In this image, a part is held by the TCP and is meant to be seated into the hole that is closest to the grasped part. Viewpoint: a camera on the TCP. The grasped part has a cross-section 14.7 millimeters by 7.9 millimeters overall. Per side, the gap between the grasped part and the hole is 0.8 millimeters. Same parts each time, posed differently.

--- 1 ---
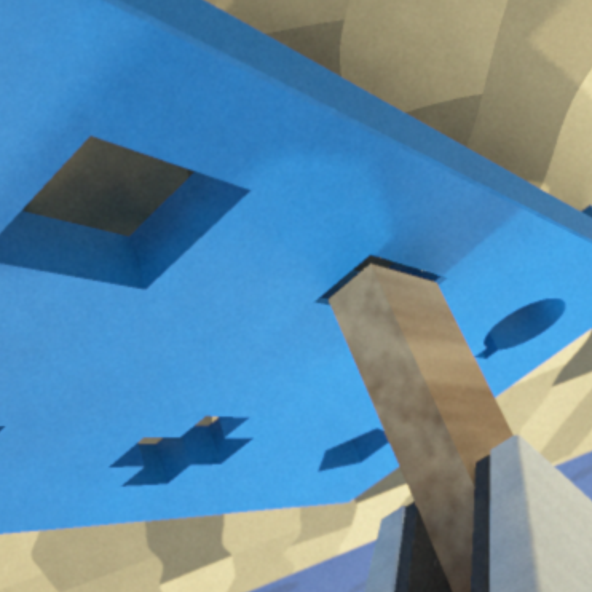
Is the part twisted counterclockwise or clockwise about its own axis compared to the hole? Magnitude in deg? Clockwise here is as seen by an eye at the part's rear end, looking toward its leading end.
0°
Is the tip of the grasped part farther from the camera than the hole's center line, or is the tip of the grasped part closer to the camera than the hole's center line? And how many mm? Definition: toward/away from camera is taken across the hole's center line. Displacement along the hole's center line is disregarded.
0.0 mm
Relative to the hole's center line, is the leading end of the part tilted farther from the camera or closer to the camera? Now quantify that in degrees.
0°
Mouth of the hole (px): [384, 289]

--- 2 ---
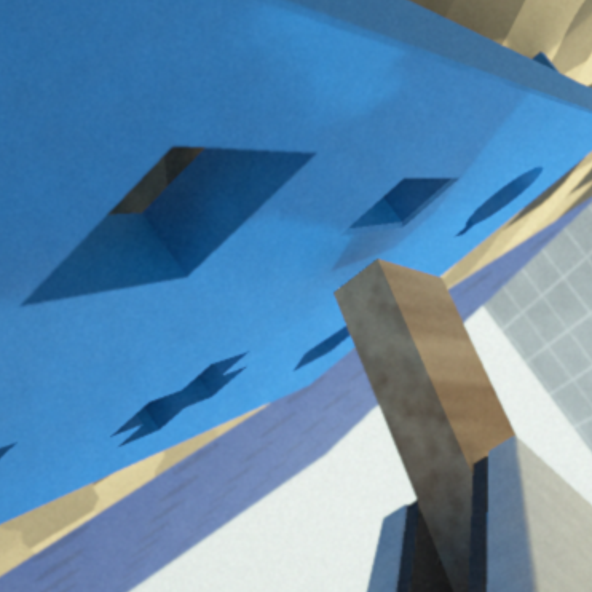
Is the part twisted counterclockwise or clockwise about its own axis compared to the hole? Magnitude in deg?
0°
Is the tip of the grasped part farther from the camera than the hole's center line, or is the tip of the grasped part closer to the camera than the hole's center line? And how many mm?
Farther, 11.7 mm
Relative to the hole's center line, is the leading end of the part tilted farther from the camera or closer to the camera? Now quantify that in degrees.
Farther, 17°
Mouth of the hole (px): [403, 205]

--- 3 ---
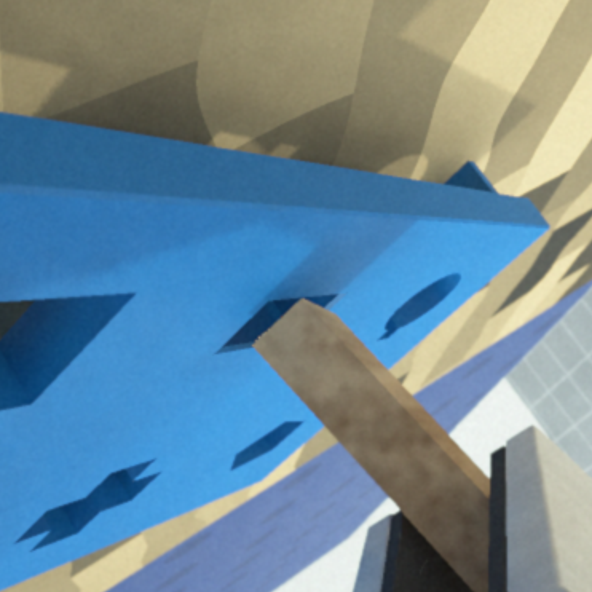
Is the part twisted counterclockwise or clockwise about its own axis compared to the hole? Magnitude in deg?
Clockwise, 21°
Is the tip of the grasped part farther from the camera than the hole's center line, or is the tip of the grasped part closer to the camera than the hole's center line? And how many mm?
Closer, 2.7 mm
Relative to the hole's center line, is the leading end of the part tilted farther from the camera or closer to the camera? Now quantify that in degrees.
0°
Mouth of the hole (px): [284, 322]
